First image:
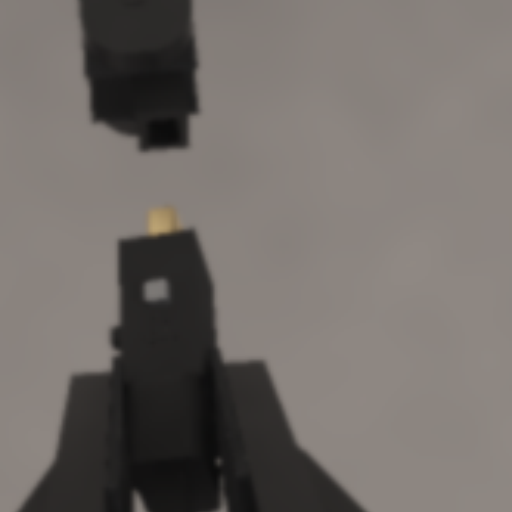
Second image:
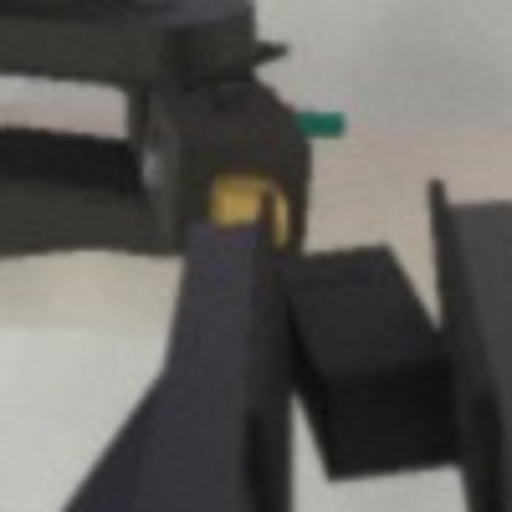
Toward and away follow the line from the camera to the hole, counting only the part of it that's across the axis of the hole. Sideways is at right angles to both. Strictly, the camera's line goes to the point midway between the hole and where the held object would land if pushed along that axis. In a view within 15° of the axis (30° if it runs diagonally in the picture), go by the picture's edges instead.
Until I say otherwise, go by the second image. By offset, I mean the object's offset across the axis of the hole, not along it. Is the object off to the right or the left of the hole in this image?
The left

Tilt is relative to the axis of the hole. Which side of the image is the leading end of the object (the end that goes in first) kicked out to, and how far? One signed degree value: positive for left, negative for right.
-2°

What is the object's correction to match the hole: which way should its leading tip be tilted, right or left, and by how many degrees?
Left, 2 degrees

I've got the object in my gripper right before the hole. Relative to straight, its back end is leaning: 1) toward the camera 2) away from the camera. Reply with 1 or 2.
1

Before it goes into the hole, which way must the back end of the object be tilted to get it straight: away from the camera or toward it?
The back end must be tilted 3° away from the camera.

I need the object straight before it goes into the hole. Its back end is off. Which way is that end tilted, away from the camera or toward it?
Toward the camera.

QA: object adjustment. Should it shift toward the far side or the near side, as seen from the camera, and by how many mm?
Far side, 2 mm

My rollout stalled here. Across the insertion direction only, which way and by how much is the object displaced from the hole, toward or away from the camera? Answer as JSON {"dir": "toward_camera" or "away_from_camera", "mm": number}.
{"dir": "toward_camera", "mm": 2}

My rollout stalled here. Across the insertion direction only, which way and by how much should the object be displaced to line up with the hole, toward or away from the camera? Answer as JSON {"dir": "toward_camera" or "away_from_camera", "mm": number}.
{"dir": "away_from_camera", "mm": 2}
